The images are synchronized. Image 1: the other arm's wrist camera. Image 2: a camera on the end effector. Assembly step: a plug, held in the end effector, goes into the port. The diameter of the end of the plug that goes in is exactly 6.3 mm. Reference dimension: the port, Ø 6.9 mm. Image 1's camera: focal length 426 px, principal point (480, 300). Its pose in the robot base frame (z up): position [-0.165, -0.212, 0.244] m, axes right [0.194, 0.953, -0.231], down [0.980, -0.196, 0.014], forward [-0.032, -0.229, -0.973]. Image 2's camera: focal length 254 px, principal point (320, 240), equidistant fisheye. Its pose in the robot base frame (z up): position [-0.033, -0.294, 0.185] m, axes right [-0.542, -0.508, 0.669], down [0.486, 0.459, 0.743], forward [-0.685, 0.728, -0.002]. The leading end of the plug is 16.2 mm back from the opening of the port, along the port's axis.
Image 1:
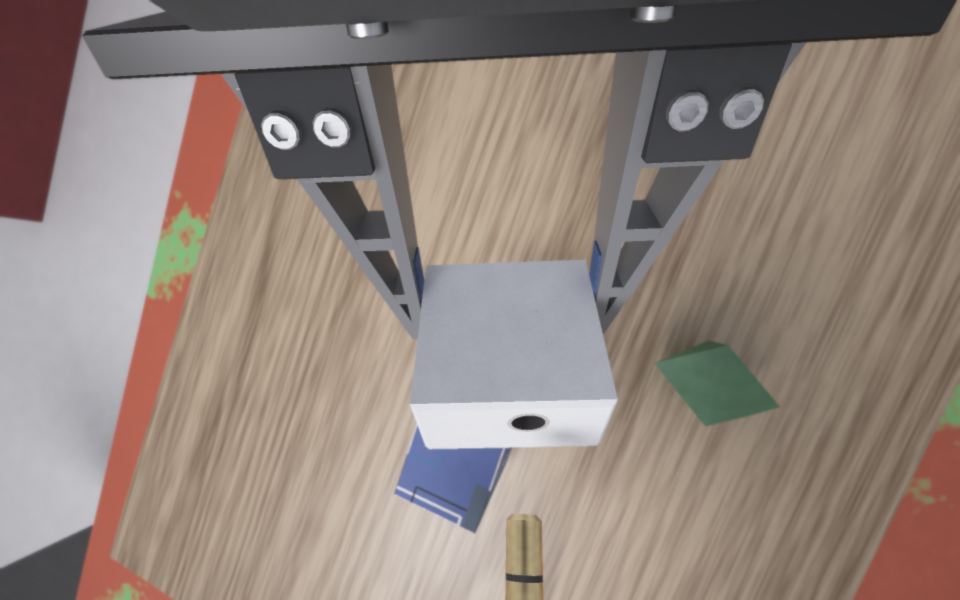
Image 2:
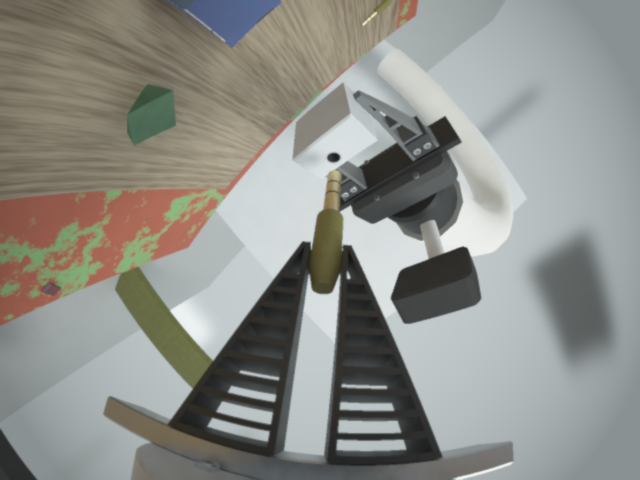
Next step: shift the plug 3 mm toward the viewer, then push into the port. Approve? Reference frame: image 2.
Not yet. That move goes the wrong way. Swing the plug's tail end 5° to the right and 12° away from the viewer, pivoting on its tip. Move the plug 3 mm away from the viewer. Then guide it straight in.
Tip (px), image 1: (524, 514)
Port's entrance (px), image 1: (528, 422)
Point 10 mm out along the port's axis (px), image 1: (532, 474)
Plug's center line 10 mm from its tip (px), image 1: (524, 580)
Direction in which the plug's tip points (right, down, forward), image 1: [0.05, -0.88, 0.46]
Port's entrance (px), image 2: (333, 157)
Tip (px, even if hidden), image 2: (334, 174)
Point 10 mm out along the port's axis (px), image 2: (334, 170)
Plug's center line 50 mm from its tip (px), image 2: (325, 262)
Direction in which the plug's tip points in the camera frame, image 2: [0.10, -0.73, 0.68]
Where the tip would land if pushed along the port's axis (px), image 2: (332, 152)
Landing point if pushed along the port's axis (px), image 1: (518, 428)
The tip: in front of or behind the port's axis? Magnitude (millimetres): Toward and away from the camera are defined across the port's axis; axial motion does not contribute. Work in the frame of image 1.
Behind, 2 mm
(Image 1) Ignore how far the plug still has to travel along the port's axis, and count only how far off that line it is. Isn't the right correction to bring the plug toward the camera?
Yes
